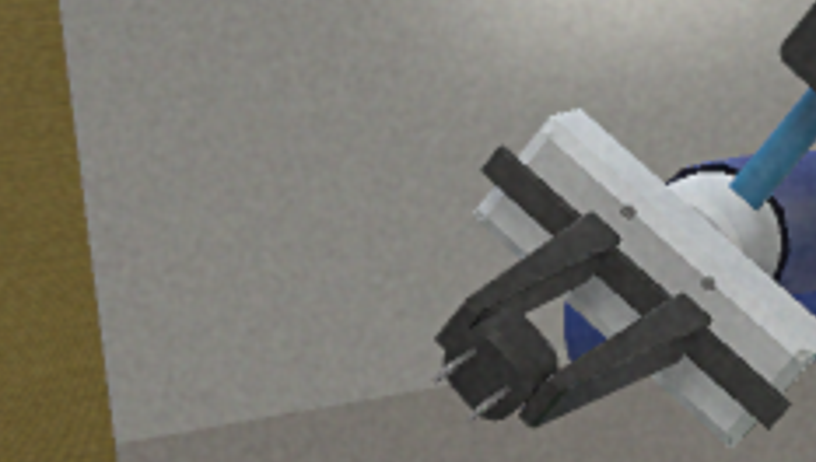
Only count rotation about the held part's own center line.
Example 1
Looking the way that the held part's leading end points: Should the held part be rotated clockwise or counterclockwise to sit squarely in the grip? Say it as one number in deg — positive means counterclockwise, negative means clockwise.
-8
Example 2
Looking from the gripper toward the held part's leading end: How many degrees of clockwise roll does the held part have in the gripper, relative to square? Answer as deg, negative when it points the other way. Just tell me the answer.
-8
